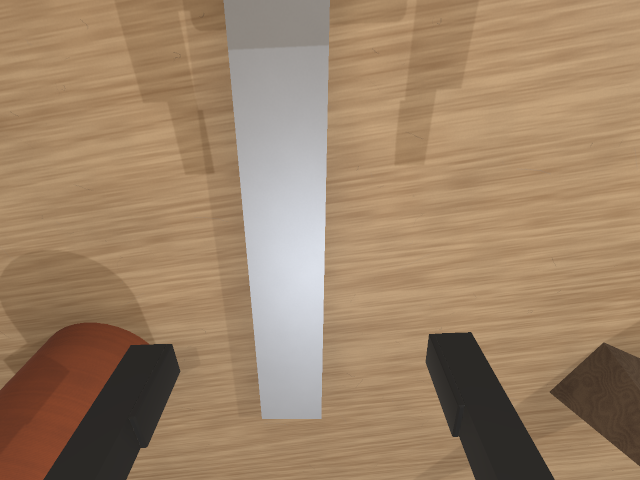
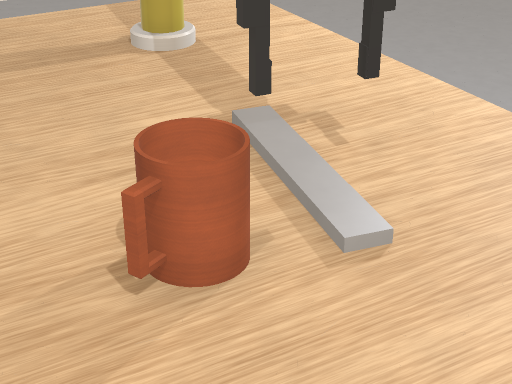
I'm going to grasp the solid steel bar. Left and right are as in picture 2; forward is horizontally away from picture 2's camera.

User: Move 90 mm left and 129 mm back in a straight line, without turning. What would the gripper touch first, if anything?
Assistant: The mug
